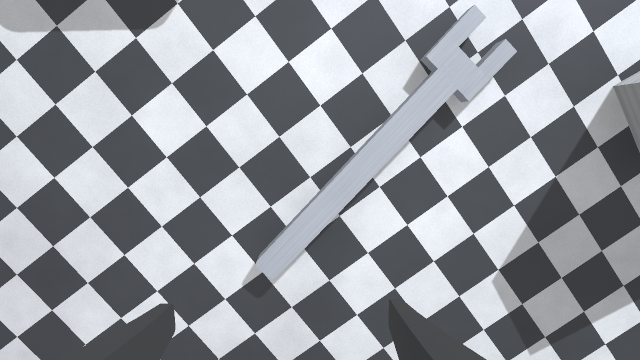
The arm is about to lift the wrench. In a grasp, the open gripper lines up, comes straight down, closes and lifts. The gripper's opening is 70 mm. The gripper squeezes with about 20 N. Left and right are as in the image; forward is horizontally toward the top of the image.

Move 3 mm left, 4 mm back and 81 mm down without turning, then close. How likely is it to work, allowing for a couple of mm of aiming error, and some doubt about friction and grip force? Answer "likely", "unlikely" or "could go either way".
could go either way
